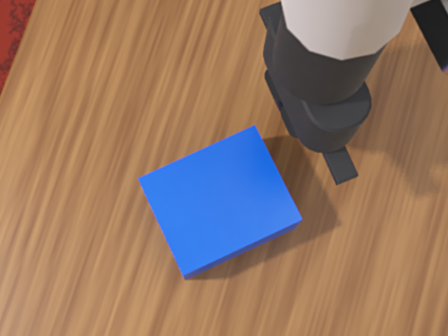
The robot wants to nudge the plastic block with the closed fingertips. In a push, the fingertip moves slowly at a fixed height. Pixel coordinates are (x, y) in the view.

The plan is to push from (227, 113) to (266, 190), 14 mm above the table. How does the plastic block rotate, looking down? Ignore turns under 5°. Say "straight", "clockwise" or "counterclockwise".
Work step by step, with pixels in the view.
In the view, it goes mostly down.
The center of mass is at (219, 204).
The push's line passes right of the center of mass.
Pushing down, right of the center of mass, turns it clockwise.
Answer: clockwise
